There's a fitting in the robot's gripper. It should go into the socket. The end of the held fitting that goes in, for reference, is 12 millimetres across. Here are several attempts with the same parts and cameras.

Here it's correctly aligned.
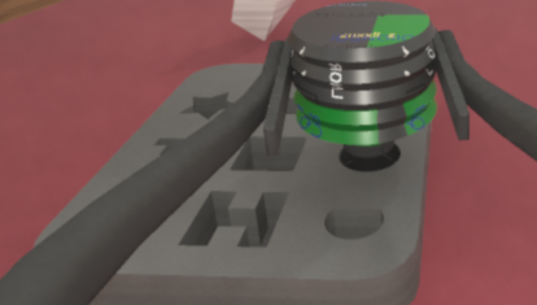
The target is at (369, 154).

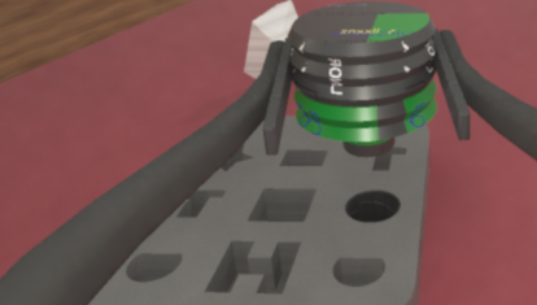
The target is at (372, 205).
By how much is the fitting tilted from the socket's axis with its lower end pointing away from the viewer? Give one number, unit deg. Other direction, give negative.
0
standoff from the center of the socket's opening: 24.1 mm

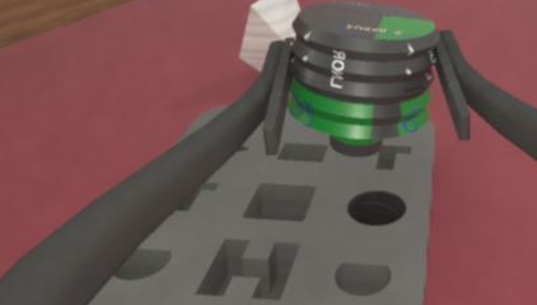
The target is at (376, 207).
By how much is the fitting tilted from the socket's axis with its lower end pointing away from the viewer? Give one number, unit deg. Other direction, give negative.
-3
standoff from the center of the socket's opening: 19.1 mm

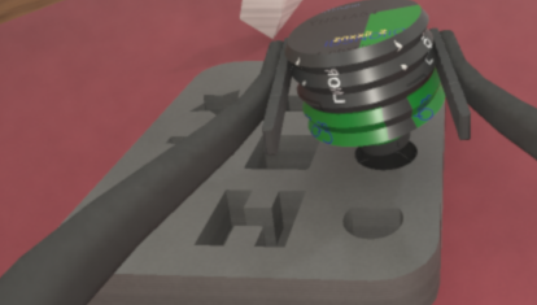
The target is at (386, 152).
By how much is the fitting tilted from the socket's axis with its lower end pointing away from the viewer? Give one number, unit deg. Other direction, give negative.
0
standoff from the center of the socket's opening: 1.5 mm
